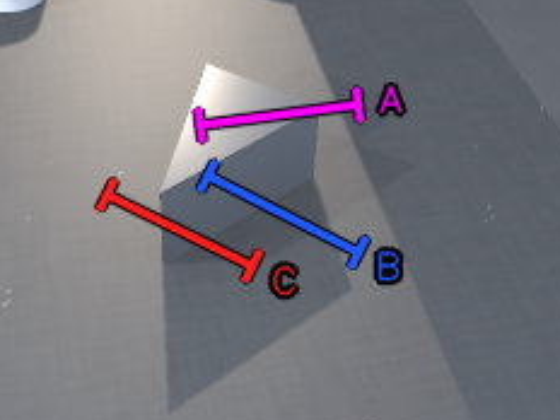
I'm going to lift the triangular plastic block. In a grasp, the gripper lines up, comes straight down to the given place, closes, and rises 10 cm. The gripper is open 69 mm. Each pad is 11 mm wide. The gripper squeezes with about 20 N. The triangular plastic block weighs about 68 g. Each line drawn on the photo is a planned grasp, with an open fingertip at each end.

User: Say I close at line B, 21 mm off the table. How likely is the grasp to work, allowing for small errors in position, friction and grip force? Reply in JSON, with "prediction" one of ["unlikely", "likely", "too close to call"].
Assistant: {"prediction": "unlikely"}
